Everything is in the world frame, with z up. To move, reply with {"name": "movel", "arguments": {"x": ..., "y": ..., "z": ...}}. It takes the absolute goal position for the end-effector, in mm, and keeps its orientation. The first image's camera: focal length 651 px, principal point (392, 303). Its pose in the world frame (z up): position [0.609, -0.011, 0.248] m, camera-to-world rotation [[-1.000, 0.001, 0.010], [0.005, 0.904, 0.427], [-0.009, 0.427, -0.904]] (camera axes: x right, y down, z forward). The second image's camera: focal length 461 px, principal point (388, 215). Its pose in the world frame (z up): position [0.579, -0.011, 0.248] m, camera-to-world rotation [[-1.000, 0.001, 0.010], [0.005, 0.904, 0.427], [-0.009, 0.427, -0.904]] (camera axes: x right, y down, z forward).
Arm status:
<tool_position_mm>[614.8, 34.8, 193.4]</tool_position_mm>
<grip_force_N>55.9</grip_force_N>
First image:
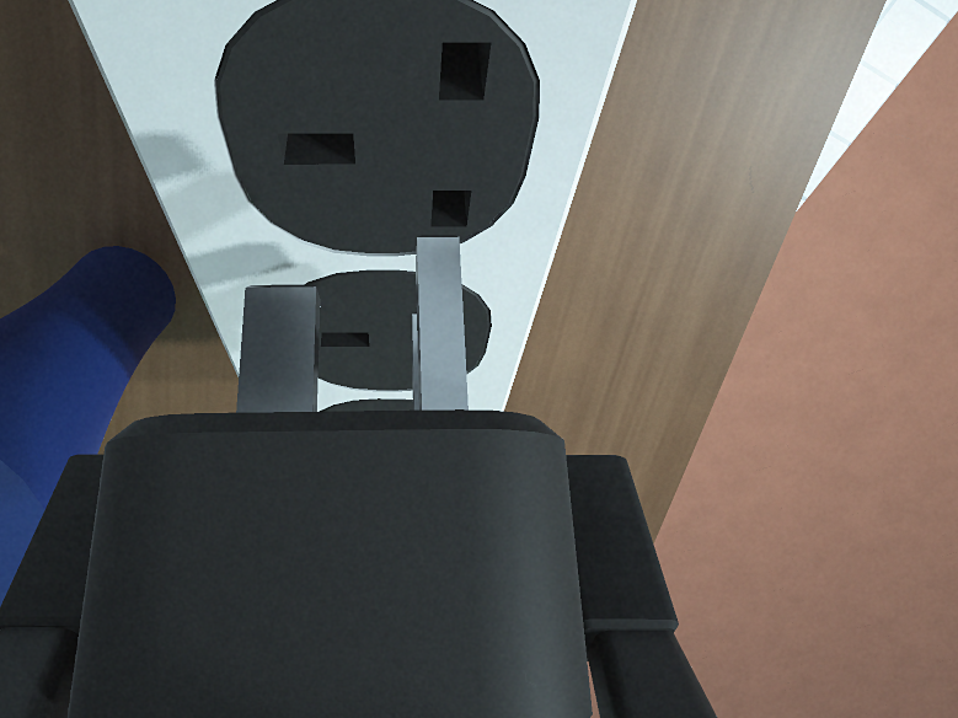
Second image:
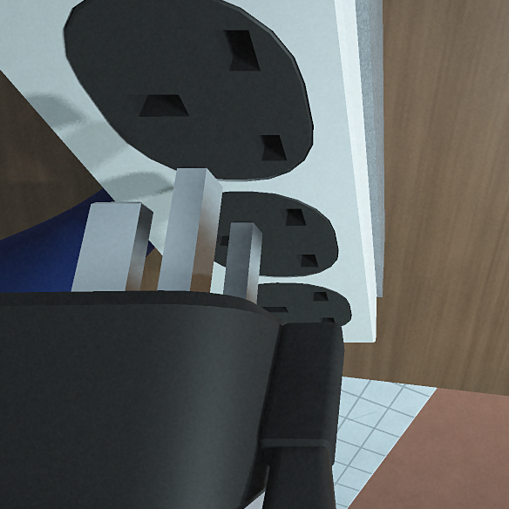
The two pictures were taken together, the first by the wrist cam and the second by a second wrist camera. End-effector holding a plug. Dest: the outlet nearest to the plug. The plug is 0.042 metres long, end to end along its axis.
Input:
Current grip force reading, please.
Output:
55.9 N

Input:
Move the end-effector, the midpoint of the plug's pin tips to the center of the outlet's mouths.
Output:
{"name": "movel", "arguments": {"x": 611.5, "y": 21.2, "z": 182.0}}
